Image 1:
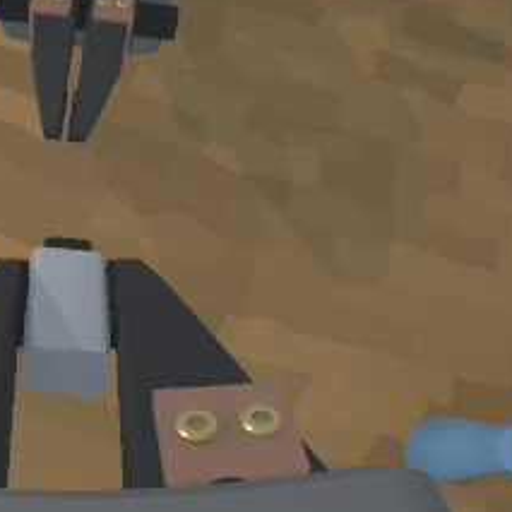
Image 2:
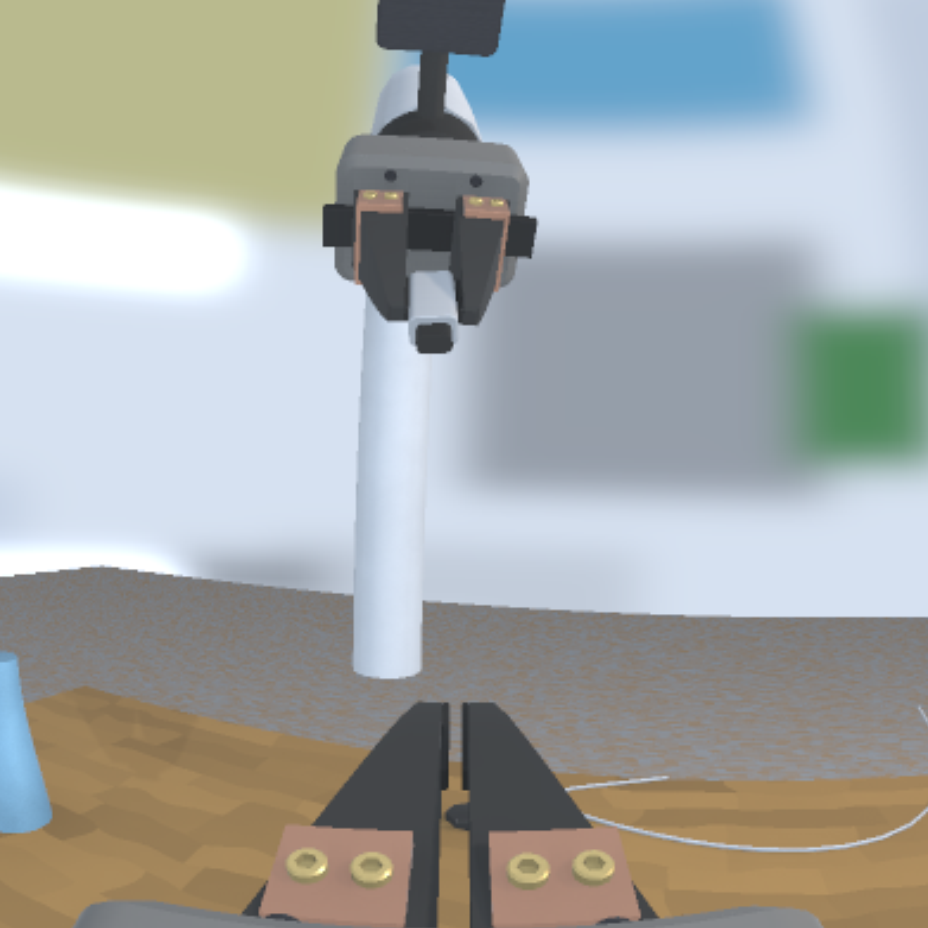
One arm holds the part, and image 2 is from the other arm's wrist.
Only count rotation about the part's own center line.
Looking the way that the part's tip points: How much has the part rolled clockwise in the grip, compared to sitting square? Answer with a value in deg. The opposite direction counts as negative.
+7
